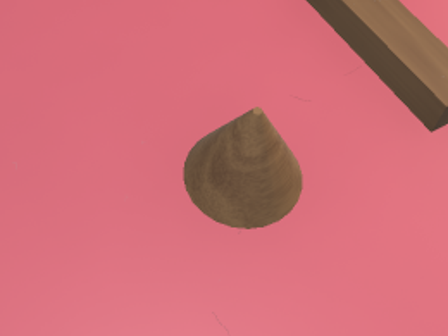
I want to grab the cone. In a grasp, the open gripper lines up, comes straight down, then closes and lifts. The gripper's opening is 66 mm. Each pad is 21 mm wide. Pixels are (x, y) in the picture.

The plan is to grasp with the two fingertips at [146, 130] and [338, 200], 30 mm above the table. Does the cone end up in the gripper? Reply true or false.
false
